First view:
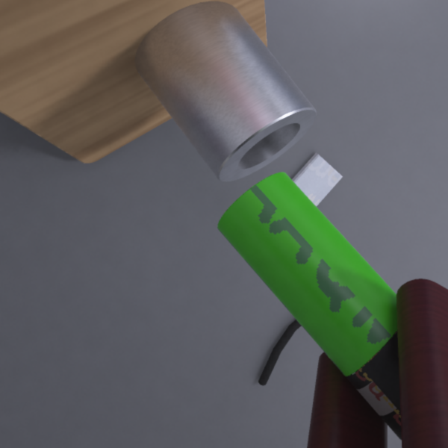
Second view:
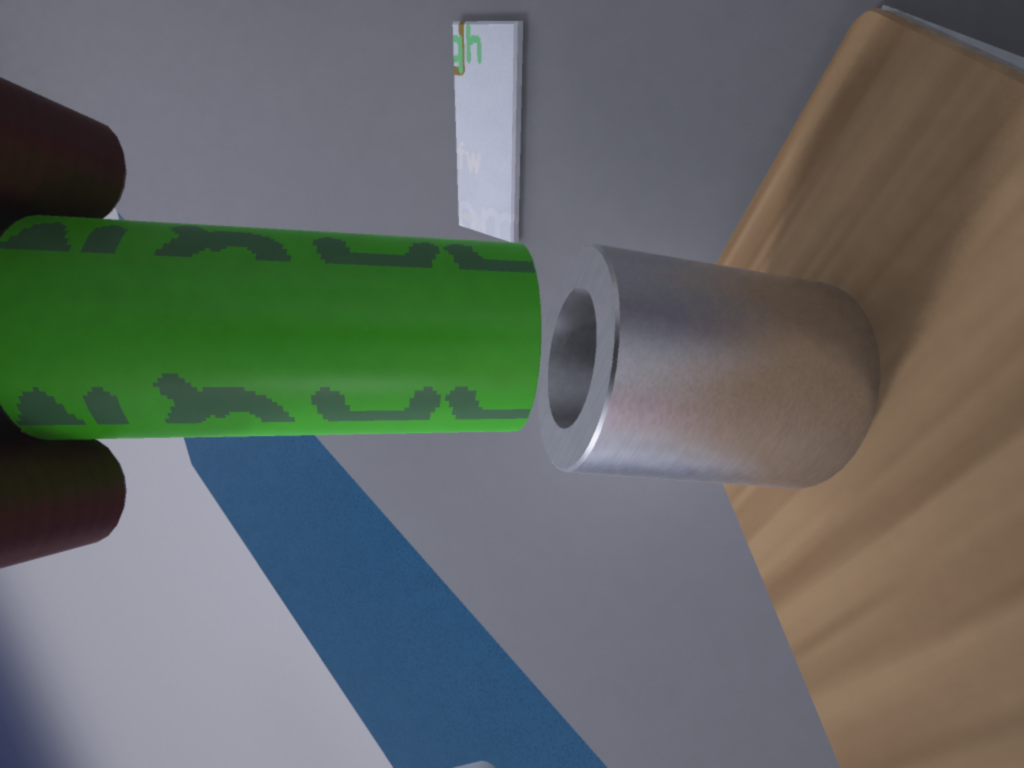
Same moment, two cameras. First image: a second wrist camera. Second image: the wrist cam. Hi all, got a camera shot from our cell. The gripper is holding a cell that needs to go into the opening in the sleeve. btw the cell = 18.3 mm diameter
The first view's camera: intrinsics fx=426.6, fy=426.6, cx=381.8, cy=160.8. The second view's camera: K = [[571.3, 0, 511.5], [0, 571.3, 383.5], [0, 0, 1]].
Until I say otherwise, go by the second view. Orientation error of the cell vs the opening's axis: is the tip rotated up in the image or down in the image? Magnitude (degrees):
up, 6 degrees
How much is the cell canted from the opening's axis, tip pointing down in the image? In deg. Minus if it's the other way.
-6
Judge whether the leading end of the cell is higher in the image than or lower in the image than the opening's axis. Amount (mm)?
higher, 1.5 mm
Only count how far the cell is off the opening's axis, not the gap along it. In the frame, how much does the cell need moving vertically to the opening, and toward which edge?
1.5 mm, toward the bottom edge
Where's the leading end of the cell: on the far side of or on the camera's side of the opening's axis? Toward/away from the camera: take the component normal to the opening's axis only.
camera's side
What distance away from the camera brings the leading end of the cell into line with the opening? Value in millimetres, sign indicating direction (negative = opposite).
+16.9
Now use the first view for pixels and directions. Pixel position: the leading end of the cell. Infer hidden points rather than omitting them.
[252, 200]
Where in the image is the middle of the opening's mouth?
[270, 146]
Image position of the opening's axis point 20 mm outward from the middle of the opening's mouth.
[317, 208]
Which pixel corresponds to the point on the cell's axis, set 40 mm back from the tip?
[378, 341]
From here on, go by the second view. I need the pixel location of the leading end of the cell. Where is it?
[518, 338]
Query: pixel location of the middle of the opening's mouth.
[569, 357]
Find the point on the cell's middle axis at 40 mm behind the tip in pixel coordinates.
[50, 329]
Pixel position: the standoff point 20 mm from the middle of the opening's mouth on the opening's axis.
[417, 339]
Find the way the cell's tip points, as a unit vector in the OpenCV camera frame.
[0.97, 0.00, 0.23]
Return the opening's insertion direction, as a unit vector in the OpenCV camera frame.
[0.97, 0.10, 0.23]
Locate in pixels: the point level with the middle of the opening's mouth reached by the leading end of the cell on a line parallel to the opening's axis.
[622, 351]
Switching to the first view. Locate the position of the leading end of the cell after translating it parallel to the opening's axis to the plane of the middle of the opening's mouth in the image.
[222, 160]
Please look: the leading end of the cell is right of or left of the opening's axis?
left
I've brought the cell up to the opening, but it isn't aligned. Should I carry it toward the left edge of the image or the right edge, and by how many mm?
The right edge, 10.6 mm
